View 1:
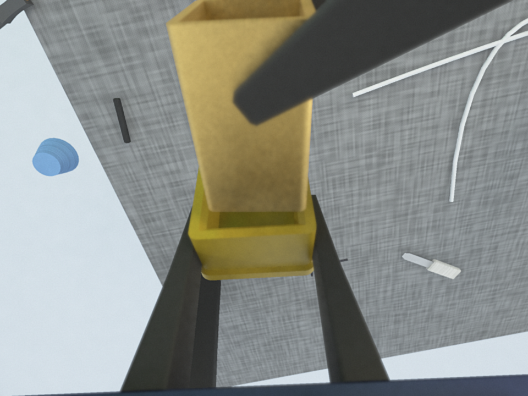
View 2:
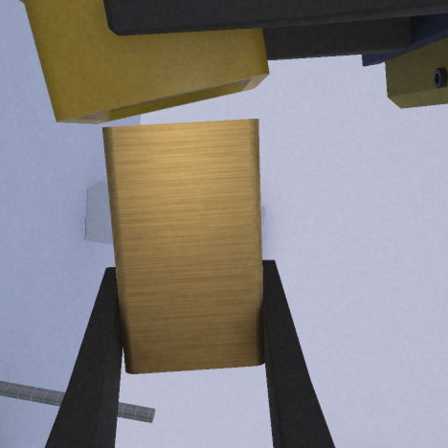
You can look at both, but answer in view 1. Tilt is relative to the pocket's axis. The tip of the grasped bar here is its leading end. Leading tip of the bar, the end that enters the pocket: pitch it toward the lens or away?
Away
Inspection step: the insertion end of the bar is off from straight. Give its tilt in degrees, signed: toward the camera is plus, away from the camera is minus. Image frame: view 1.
9°
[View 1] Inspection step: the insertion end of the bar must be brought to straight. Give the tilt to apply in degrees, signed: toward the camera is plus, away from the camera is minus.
-9°
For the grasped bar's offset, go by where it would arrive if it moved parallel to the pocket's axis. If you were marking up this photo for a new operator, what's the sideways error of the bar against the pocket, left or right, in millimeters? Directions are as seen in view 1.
Right, 2.8 mm
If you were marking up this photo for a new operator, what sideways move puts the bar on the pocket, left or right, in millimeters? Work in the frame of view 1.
Left, 2.8 mm
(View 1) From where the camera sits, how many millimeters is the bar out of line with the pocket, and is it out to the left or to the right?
2.8 mm, to the right
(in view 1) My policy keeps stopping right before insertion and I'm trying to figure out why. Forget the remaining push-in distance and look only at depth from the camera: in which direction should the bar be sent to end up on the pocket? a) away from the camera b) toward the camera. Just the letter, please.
a
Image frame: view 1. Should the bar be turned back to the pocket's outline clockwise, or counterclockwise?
counterclockwise
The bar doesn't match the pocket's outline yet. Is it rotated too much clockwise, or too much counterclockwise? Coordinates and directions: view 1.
It's rotated too much clockwise.
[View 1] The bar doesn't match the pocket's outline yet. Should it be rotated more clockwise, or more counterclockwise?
It should be rotated more counterclockwise.
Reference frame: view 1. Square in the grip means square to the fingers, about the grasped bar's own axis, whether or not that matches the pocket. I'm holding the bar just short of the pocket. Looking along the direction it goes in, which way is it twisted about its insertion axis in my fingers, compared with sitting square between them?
Clockwise
